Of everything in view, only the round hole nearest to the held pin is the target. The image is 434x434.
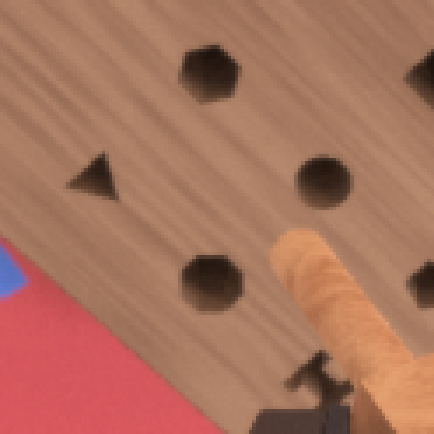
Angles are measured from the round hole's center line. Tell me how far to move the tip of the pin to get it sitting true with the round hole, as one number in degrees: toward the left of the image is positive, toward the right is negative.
-15°
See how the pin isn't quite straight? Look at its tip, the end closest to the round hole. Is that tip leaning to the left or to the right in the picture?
Left
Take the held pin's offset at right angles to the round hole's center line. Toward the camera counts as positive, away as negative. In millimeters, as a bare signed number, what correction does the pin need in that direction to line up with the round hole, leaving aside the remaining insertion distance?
-3.0
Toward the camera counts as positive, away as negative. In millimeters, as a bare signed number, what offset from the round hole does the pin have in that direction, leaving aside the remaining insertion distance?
3.0
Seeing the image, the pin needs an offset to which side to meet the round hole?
The right
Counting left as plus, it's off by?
2.4 mm
